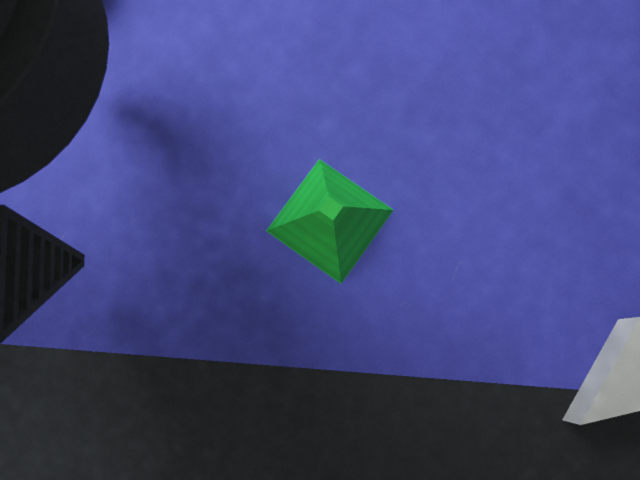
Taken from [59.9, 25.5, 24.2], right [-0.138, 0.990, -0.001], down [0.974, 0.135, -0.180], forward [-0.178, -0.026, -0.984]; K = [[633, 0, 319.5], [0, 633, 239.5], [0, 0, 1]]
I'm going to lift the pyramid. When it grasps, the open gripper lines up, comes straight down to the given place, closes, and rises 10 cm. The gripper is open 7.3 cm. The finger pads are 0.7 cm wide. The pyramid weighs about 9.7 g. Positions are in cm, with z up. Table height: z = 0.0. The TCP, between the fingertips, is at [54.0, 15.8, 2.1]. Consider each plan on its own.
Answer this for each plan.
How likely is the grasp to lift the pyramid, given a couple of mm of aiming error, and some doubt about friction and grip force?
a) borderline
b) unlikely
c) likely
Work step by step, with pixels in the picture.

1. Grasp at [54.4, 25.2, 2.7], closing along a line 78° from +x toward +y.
Open fingertips: [234, 165] and [431, 232]
Their height above the table: 2.7 cm
Way in: clear.
Between the pads: nothing. They close 0.6 cm short of it.
Answer: b

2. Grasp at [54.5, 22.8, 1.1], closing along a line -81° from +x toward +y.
Open fingertips: [170, 204] and [365, 199]
Their height above the table: 1.1 cm
Way in: a finger hits the pyramid at [366, 208].
Answer: b
